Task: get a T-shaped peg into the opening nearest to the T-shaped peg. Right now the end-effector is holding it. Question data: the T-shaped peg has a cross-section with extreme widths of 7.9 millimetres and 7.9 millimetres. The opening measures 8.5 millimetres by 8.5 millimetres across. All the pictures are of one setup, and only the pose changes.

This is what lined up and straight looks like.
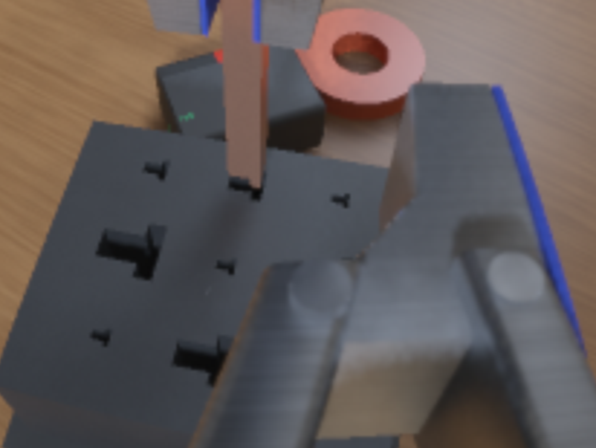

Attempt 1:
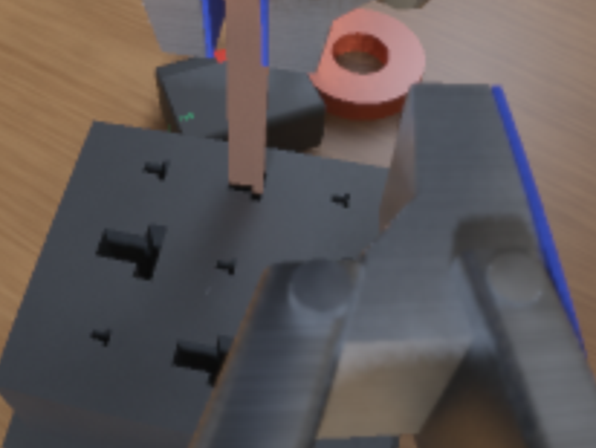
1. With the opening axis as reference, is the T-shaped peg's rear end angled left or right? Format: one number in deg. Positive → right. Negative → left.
1

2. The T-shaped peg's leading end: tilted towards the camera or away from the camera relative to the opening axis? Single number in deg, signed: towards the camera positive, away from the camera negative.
-2

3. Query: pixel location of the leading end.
(246, 179)

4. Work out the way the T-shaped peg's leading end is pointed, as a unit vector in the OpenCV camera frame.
[0.02, 0.56, 0.83]

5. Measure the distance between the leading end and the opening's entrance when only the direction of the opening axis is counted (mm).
2

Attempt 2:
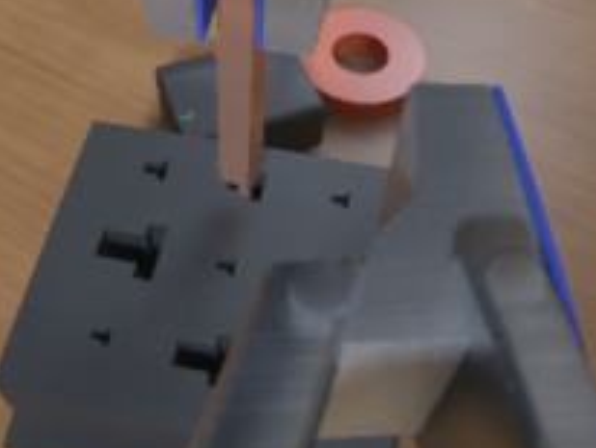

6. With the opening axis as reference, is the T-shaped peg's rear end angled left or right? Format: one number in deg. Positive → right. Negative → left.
1

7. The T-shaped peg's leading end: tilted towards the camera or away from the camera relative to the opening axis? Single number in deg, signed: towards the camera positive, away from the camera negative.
1

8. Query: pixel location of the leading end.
(238, 179)

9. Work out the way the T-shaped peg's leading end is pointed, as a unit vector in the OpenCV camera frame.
[0.00, 0.59, 0.80]

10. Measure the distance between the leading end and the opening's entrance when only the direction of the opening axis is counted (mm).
6
